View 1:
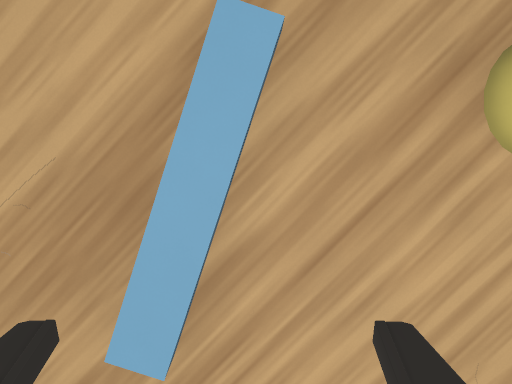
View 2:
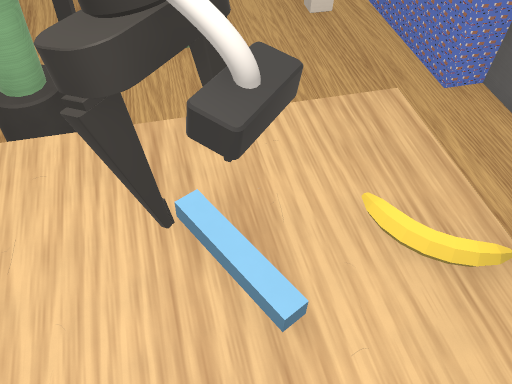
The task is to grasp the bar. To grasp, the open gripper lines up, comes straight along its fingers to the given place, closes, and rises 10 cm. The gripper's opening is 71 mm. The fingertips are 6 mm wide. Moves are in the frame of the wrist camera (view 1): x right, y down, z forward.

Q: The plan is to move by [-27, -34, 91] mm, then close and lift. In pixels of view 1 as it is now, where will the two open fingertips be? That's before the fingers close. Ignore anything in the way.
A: [88, 184] and [254, 184]

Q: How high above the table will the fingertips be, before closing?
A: 11 mm

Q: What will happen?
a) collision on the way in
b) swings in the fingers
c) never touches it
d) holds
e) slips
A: d

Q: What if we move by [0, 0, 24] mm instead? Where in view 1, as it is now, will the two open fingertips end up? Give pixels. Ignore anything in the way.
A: [96, 302] and [350, 303]

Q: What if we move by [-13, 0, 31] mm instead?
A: [59, 297] and [300, 297]

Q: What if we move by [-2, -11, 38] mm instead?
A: [106, 256] and [335, 257]

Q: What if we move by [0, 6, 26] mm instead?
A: [99, 323] and [348, 323]
